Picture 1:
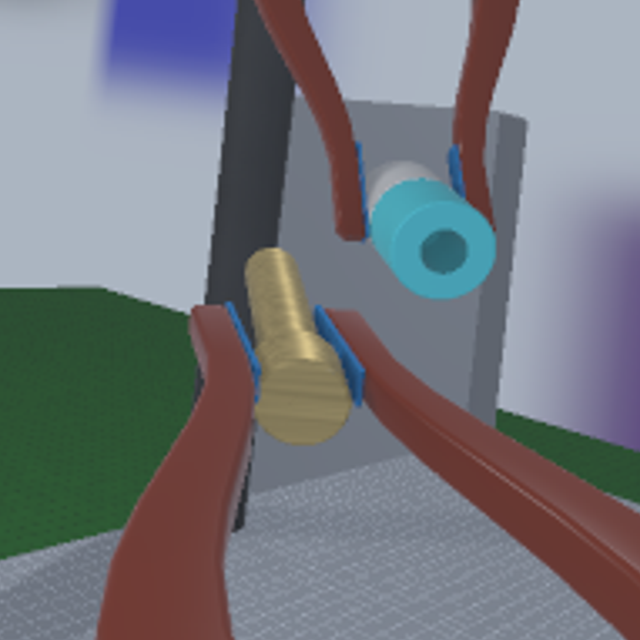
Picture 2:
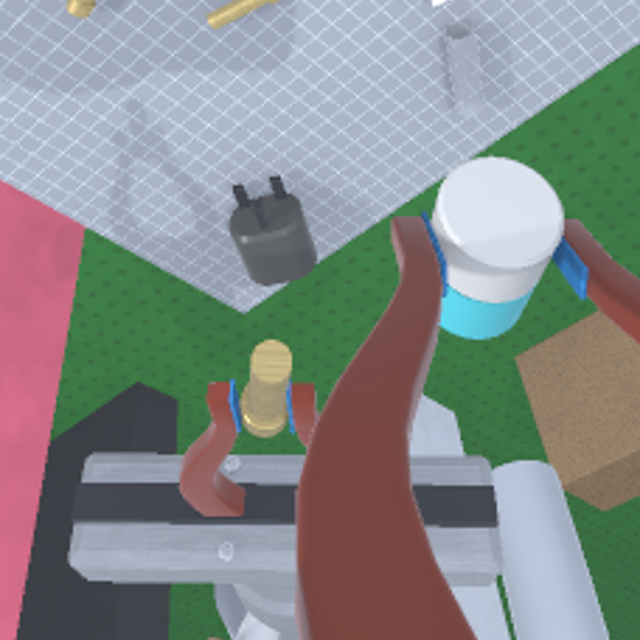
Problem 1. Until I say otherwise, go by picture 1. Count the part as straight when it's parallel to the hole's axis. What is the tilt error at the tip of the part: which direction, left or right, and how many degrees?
Right, 4°
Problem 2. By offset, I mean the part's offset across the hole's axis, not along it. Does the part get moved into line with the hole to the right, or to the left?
right
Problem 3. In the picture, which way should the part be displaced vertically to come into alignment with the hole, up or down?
Down
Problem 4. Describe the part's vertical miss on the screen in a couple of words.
Too far up
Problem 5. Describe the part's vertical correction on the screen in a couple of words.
Move it down
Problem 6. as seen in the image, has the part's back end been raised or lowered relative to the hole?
it's been lowered.
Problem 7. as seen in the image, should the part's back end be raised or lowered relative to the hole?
it should be raised.
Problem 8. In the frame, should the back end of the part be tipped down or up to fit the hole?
up
